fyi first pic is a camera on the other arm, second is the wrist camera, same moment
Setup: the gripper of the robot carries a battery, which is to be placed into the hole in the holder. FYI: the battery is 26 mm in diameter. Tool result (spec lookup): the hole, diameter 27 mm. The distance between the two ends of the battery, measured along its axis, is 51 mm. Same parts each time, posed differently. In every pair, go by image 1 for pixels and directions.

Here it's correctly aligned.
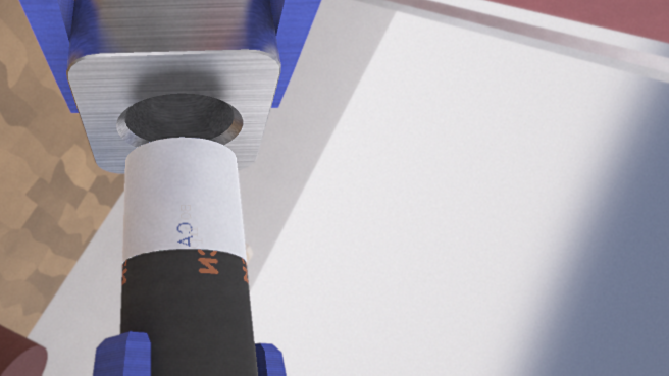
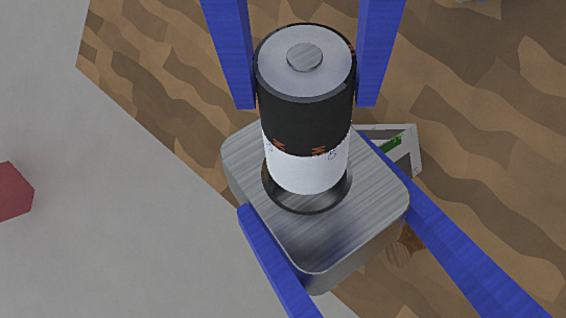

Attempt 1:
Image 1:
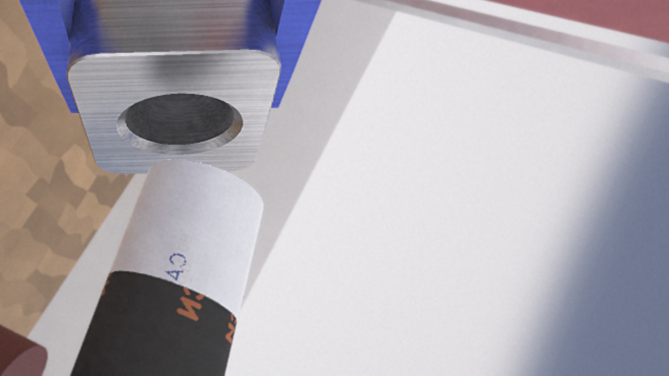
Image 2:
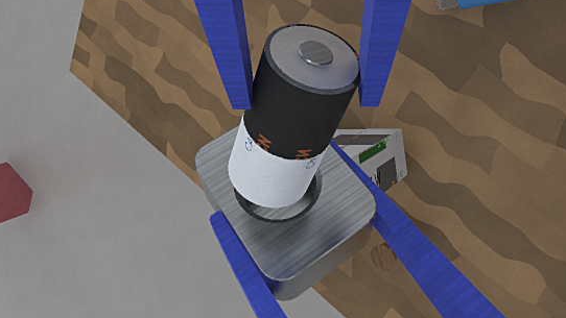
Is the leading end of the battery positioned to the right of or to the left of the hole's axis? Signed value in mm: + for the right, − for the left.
5.1

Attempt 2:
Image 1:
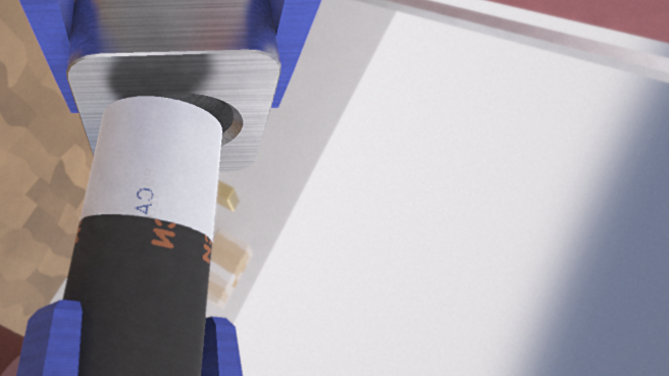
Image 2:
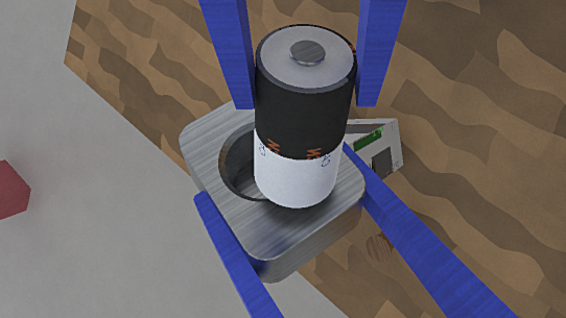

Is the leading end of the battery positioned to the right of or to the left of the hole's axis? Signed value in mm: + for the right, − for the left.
-4.0
